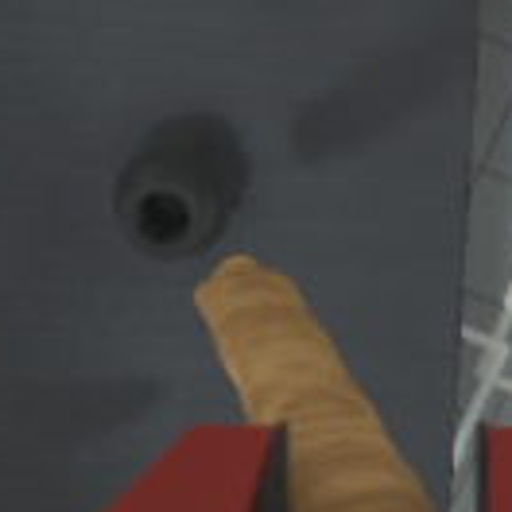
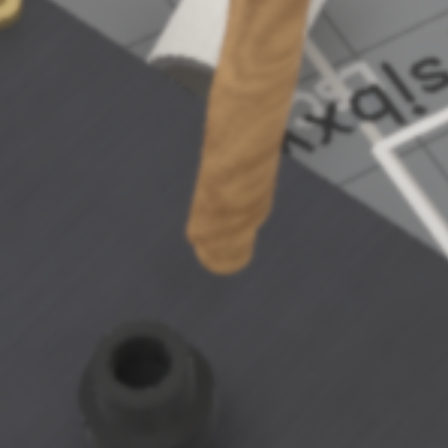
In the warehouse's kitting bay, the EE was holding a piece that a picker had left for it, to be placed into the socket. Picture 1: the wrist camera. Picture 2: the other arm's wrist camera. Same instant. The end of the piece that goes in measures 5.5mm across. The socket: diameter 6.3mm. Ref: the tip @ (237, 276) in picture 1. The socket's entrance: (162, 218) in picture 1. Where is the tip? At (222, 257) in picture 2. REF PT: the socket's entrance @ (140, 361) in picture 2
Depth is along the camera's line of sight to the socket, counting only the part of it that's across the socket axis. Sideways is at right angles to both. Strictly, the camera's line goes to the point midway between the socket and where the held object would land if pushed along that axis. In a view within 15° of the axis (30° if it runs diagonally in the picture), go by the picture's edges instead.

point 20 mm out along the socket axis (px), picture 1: (124, 277)
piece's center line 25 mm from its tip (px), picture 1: (283, 362)
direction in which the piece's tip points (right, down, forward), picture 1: [-0.33, -0.23, 0.91]
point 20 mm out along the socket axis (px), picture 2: (118, 257)
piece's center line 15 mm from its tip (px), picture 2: (244, 141)
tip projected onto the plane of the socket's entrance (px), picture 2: (228, 308)
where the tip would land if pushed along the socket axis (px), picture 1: (249, 247)
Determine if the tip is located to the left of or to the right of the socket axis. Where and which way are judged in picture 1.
right
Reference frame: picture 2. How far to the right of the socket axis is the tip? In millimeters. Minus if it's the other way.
+9.7
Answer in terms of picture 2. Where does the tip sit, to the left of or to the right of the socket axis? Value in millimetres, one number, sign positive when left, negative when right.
-9.7
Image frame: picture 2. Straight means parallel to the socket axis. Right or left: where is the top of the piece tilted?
right
